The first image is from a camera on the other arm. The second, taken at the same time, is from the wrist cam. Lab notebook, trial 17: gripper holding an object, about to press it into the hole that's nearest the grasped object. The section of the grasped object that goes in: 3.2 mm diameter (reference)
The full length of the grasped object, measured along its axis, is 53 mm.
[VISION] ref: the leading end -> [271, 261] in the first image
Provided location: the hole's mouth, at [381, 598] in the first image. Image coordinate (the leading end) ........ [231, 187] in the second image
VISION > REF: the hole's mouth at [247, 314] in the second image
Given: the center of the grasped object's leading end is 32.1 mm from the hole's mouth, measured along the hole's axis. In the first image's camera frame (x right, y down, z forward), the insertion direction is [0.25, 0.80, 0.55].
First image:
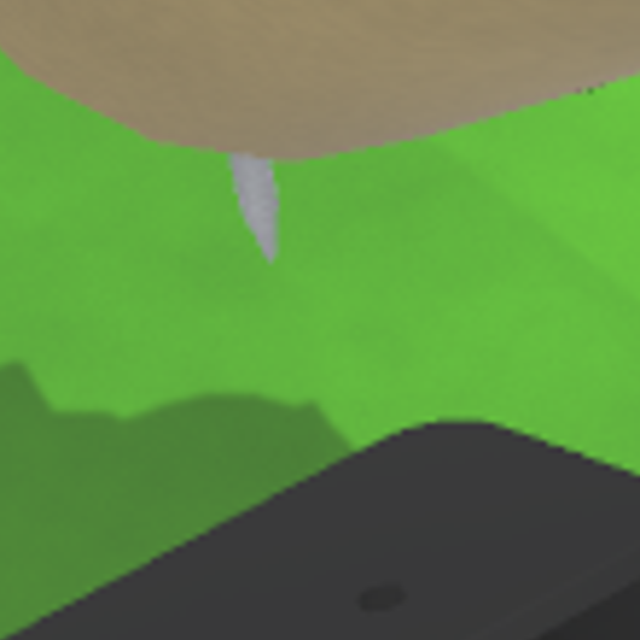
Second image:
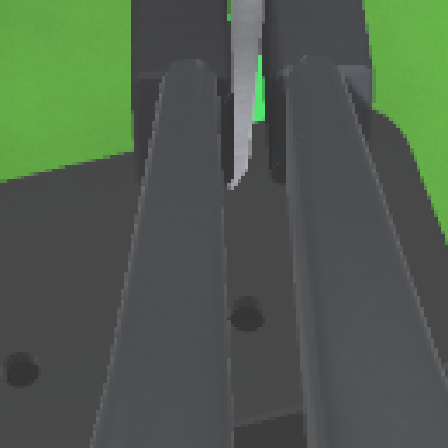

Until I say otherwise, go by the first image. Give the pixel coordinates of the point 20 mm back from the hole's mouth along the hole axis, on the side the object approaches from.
[333, 393]

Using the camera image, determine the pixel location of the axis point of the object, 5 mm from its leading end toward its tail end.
[258, 202]

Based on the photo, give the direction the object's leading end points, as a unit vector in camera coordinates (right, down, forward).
[0.23, 0.86, 0.46]

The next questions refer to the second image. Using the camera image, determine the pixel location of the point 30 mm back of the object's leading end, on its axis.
[246, 28]

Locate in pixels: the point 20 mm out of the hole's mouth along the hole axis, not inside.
[248, 248]

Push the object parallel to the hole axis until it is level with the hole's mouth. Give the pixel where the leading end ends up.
[231, 299]

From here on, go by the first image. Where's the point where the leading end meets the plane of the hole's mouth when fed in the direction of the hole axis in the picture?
[352, 597]

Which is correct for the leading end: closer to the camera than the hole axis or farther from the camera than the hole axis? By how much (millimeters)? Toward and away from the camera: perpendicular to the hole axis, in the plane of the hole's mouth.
Farther, 1.5 mm

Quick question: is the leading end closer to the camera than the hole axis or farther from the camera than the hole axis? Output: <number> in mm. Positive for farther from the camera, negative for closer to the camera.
1.5

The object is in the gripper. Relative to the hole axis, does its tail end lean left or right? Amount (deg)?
Right, 1°

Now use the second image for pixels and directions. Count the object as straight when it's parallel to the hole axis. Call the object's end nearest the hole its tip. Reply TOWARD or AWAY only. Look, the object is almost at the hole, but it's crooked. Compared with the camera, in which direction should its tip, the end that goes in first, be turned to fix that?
AWAY

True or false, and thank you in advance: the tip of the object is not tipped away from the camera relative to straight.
True

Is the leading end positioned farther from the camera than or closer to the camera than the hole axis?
Farther

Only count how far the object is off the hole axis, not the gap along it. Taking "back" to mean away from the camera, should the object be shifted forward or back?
forward

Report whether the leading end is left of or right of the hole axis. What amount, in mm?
Left, 2.1 mm
